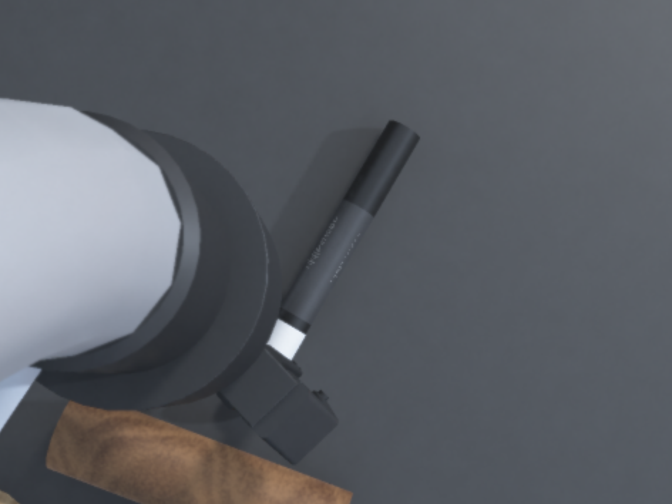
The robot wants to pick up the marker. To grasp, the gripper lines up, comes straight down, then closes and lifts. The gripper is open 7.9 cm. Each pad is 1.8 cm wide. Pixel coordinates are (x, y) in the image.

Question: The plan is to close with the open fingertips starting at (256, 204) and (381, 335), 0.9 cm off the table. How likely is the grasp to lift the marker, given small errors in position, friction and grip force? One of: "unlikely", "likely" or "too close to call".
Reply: too close to call
